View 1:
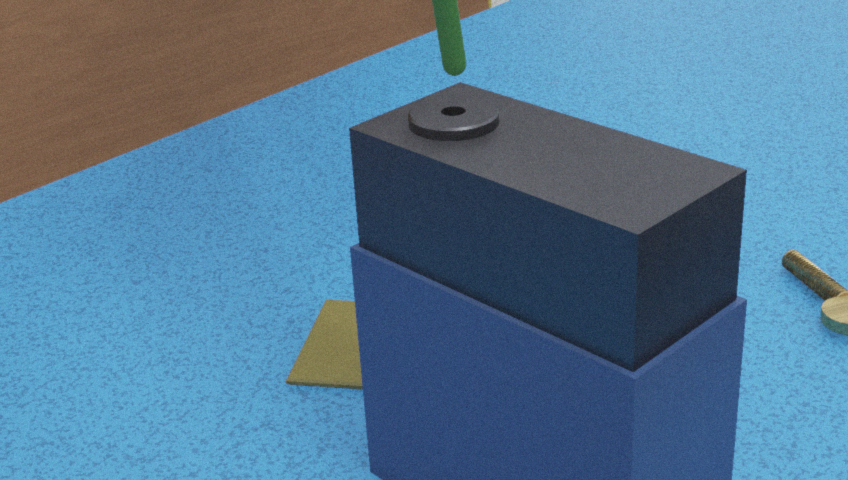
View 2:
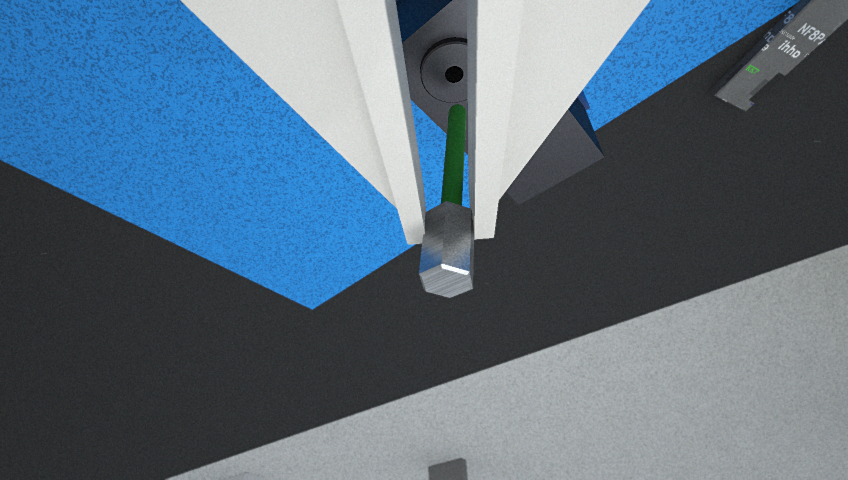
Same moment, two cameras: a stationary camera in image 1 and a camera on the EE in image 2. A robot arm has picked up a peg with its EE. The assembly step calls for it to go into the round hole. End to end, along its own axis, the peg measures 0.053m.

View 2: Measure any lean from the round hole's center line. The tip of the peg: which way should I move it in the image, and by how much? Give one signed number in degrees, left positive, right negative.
6°

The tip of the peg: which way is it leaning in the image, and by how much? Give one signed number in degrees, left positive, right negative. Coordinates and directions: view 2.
-6°

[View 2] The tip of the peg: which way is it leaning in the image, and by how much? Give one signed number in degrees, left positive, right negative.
-6°

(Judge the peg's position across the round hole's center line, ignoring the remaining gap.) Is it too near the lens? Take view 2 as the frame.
No

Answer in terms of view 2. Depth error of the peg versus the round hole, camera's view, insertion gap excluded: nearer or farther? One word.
farther
